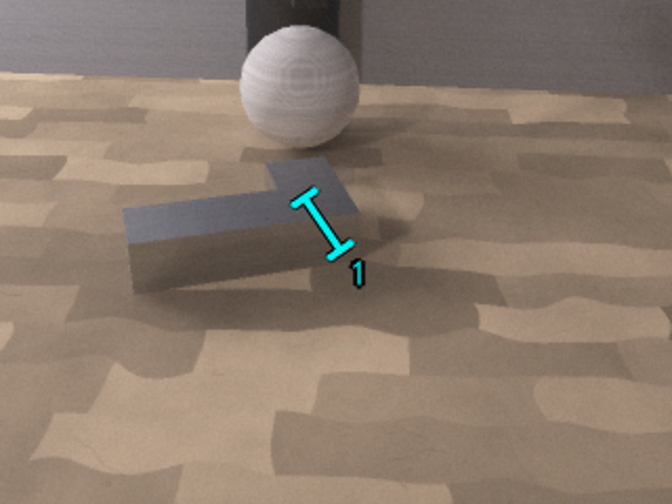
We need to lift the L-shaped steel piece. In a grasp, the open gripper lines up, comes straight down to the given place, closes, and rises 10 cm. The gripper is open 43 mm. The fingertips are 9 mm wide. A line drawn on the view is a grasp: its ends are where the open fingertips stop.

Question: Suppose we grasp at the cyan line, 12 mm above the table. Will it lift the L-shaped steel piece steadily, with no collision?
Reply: No
